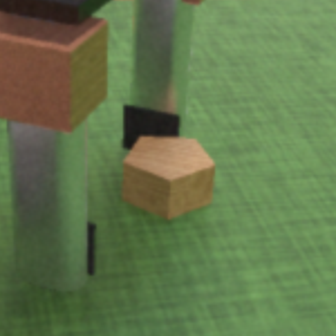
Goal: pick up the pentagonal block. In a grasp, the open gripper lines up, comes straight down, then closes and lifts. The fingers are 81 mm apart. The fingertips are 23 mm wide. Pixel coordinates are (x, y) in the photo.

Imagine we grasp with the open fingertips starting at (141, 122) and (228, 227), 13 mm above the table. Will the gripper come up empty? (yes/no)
no
